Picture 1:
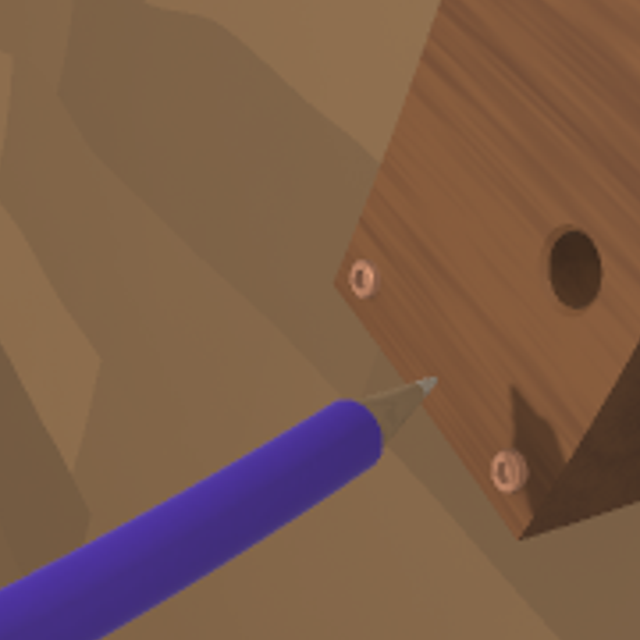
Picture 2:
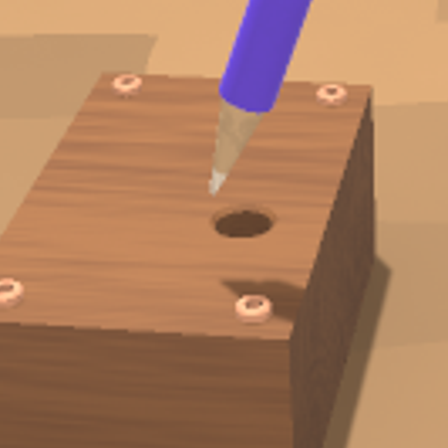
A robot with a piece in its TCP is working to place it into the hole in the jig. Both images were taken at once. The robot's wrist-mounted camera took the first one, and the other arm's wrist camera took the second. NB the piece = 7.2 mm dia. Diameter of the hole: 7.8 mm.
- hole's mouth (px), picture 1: (569, 271)
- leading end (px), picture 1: (434, 379)
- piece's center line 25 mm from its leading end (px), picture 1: (284, 478)
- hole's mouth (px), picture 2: (243, 220)
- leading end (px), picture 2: (212, 193)
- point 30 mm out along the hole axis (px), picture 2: (232, 19)
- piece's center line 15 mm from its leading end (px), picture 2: (247, 94)
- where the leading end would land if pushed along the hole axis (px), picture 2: (217, 270)
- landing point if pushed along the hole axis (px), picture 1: (516, 362)

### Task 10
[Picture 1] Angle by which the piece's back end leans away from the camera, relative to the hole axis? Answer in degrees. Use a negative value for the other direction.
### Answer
-14.7

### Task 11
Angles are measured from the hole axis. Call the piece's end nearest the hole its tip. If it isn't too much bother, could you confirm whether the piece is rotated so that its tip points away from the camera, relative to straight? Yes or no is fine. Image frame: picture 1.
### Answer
Yes

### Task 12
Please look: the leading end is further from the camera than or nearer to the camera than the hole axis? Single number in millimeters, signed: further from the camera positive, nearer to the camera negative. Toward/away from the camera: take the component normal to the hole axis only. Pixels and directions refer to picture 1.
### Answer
10.2

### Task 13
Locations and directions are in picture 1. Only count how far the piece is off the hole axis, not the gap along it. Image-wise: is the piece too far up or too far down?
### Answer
Too far down
